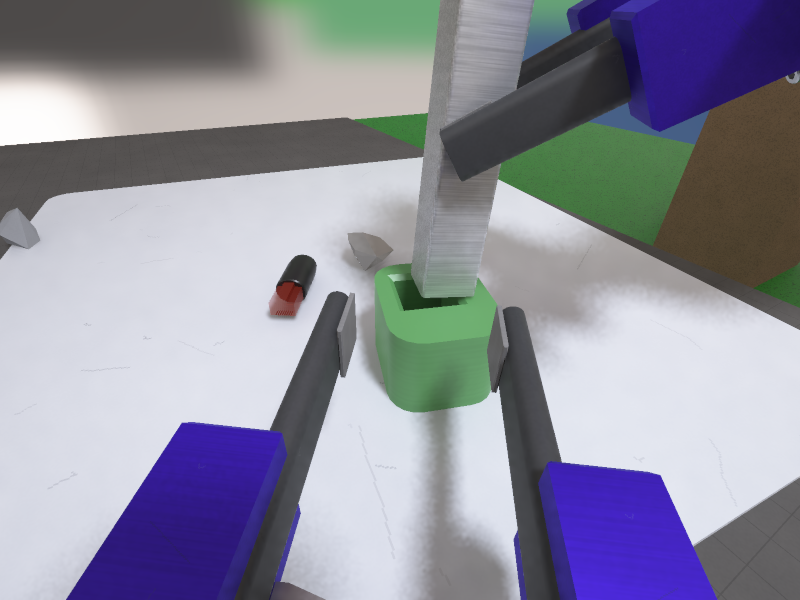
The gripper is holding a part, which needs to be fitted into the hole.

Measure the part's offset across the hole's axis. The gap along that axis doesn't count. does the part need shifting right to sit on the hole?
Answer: no
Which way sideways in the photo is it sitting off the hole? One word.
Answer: right
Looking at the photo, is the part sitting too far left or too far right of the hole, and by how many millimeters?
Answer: Too far right, 5.8 mm
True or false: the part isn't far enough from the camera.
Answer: False
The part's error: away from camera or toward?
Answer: Away from the camera.
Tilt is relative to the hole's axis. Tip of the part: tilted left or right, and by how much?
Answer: Left by 3°
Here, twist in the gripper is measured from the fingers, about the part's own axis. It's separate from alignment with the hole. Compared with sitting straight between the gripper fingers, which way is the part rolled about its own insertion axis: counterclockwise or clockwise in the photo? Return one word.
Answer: counterclockwise
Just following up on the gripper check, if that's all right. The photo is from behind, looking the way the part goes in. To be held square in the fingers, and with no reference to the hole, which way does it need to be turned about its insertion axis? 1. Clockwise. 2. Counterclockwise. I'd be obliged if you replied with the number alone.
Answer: 1
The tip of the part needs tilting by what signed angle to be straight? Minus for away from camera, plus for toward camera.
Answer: -4°
